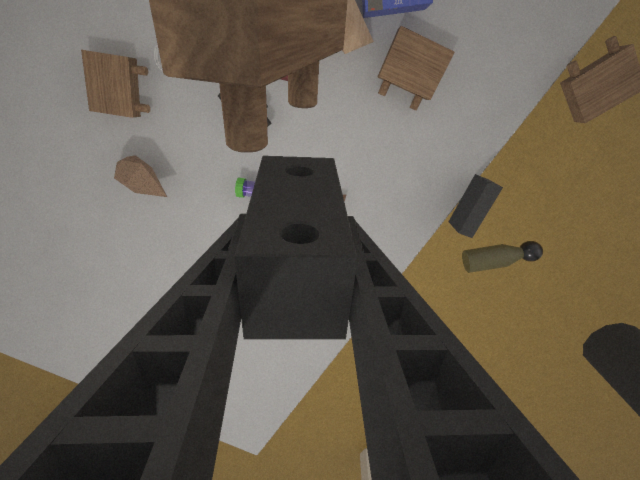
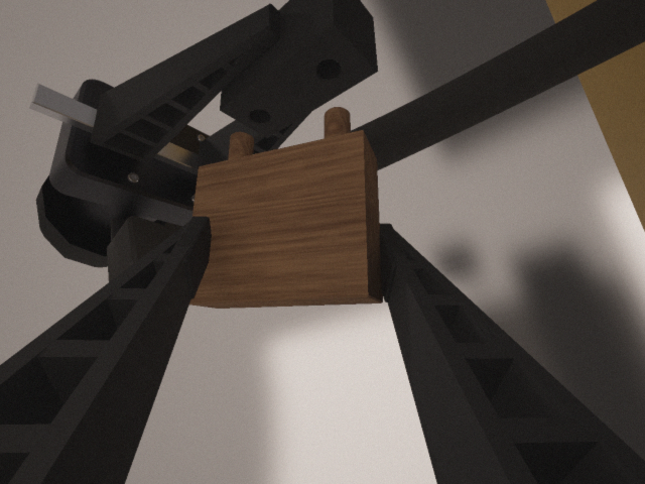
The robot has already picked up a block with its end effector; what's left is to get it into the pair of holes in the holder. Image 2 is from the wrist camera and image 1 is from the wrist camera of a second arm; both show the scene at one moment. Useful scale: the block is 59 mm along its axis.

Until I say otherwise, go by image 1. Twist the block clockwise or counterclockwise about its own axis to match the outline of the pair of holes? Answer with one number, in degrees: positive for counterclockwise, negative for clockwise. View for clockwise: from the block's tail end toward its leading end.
18
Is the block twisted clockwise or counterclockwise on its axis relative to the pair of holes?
clockwise
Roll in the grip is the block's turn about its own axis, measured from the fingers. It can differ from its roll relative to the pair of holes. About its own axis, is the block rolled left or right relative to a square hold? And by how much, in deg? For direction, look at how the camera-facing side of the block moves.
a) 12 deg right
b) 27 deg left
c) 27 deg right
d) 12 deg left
c
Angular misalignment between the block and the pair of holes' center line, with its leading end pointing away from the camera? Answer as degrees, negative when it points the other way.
2
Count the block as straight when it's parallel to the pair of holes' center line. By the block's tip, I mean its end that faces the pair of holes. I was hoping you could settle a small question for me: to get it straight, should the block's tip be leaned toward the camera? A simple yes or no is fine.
Yes
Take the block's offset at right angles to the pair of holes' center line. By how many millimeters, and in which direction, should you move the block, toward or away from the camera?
3.7 mm toward the camera
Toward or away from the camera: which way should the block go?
Toward the camera
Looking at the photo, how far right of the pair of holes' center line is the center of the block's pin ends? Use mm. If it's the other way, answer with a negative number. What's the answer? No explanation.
-5.3
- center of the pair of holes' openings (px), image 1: (300, 195)
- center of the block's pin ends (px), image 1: (279, 121)
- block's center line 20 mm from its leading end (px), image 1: (278, 25)
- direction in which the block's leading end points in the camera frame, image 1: [-0.06, 0.81, 0.59]
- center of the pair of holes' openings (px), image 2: (291, 96)
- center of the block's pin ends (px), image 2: (287, 126)
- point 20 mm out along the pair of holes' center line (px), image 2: (291, 142)
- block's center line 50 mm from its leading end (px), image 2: (280, 271)
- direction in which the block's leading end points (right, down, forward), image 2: [0.01, -0.96, 0.28]
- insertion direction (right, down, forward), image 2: [-0.02, -0.95, 0.31]
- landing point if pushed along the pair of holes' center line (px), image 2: (287, 83)
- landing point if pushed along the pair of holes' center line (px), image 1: (280, 189)
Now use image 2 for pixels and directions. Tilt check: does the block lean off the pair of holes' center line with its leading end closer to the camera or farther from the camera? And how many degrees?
closer, 2 deg
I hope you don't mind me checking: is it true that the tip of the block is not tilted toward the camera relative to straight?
No
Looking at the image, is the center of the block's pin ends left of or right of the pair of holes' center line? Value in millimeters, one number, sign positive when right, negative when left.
-1.4
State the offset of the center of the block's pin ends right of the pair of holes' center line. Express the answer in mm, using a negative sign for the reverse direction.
-1.4
